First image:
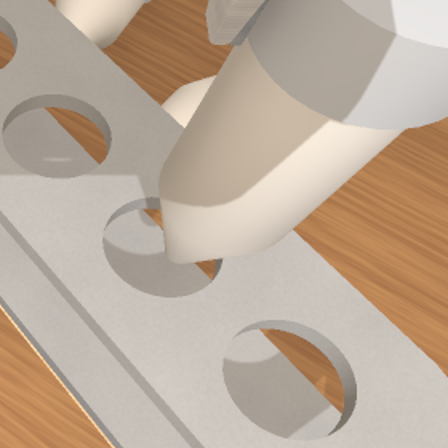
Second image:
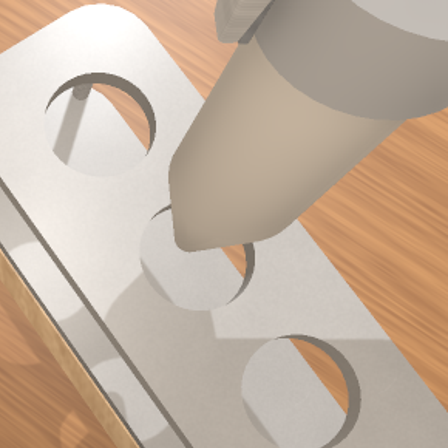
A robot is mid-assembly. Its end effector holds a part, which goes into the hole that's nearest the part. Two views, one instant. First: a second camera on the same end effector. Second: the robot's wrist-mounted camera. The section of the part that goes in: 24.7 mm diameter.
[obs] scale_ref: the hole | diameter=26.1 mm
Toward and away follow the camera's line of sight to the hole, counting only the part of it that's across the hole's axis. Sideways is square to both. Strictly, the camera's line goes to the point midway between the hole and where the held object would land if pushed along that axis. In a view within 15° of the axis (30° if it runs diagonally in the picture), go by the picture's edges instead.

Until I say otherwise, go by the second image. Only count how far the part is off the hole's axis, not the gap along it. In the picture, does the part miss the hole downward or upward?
It misses upward in the picture.
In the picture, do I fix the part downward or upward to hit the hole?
Fix it downward in the picture.
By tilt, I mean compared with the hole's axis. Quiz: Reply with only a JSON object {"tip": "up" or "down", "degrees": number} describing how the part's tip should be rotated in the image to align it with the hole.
{"tip": "up", "degrees": 7}
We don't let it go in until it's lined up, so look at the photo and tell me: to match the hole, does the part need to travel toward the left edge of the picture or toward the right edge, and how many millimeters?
Toward the right edge, 2.6 mm
